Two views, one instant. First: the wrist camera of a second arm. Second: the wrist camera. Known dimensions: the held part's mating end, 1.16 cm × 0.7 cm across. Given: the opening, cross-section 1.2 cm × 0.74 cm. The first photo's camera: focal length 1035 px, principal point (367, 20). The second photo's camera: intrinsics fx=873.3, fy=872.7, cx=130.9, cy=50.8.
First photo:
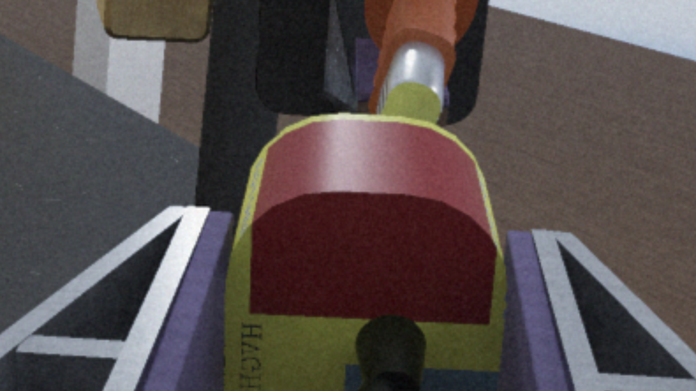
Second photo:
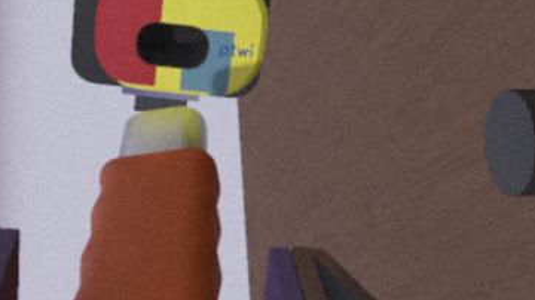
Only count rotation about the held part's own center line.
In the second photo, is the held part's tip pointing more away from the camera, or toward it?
away

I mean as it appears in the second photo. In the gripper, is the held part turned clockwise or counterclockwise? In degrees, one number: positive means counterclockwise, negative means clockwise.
14

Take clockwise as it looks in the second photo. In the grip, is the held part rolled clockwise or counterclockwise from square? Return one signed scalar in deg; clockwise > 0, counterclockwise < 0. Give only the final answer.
-14

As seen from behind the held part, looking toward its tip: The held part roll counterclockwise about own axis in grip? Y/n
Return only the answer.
yes
